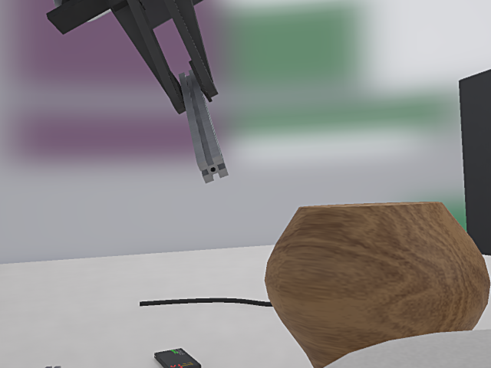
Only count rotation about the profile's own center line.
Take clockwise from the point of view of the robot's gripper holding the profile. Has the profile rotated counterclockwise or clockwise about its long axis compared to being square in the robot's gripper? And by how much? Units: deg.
Counterclockwise, 8 degrees
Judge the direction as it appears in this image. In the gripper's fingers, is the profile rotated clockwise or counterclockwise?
Clockwise
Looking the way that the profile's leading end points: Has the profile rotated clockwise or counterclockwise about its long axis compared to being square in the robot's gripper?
Counterclockwise
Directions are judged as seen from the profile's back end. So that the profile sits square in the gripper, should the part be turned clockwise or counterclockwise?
Clockwise
